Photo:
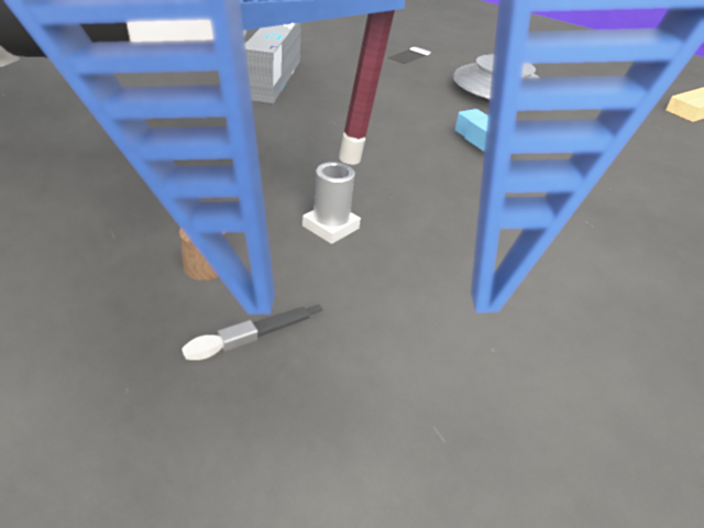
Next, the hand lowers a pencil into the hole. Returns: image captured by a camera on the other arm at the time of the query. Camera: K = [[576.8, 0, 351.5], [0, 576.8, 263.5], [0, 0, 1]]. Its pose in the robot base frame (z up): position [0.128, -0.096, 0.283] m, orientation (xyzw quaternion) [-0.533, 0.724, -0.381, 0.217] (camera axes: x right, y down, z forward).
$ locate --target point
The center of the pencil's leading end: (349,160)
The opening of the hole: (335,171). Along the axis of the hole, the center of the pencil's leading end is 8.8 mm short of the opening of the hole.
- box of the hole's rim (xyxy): [321, 164, 349, 178]
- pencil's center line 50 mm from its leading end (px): (371,57)
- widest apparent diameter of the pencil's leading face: 18 px
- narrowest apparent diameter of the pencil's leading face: 8 px
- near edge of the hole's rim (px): (334,178)
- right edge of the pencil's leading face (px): (357,162)
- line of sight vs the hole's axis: 61 degrees
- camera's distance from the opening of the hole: 28.9 cm
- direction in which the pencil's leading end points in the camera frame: [-0.19, 0.77, 0.61]
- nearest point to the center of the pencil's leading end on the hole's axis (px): (337,155)
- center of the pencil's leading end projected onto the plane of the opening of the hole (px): (347,176)
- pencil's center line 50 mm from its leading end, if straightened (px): (359,55)
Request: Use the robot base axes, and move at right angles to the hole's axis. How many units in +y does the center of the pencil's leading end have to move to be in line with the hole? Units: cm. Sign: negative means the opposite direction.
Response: +0.4
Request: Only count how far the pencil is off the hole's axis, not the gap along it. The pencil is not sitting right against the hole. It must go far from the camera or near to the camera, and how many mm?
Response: Far from the camera, by 4 mm.
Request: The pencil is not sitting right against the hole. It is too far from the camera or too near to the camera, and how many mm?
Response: Too near to the camera, by 4 mm.
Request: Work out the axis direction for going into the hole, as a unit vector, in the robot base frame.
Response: [0.00, 0.00, -1.00]
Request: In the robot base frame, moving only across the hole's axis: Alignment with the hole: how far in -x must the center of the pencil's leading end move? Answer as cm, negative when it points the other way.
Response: -0.6
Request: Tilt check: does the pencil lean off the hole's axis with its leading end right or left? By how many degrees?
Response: left, 6 degrees
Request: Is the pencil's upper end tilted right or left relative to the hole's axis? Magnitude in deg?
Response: right, 6 degrees
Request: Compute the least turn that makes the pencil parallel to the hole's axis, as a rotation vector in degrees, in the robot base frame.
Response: [-5, 2, 0]
